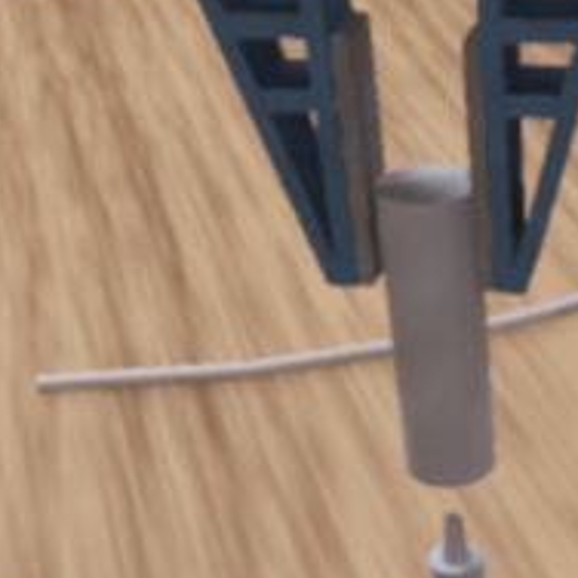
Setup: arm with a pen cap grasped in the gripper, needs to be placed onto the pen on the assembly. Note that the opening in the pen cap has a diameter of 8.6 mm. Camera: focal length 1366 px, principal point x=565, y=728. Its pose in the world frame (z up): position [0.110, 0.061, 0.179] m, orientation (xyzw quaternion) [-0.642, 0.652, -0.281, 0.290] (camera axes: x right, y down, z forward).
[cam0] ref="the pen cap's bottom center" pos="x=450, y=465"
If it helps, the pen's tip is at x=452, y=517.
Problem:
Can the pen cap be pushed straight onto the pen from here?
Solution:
Yes. It's lined up and straight, so slide it straight on.
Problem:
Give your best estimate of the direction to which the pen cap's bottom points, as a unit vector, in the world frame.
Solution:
[0.00, 0.00, -1.00]
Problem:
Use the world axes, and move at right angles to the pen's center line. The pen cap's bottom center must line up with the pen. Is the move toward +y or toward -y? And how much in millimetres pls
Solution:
0 mm
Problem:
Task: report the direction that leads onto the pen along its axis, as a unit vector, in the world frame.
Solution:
[0.00, 0.00, -1.00]
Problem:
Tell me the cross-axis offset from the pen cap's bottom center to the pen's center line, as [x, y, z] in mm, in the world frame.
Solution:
[-0.1, 0.3, 0.0]
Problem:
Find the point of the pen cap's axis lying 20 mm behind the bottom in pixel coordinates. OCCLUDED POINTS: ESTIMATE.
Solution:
x=437, y=313
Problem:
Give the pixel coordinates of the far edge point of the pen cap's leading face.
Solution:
x=448, y=441
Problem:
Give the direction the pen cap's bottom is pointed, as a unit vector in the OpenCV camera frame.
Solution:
[0.02, 0.74, 0.67]
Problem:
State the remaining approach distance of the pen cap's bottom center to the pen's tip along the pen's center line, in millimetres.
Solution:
8 mm
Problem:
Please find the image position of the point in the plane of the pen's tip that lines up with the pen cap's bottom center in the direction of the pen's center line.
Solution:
x=455, y=517
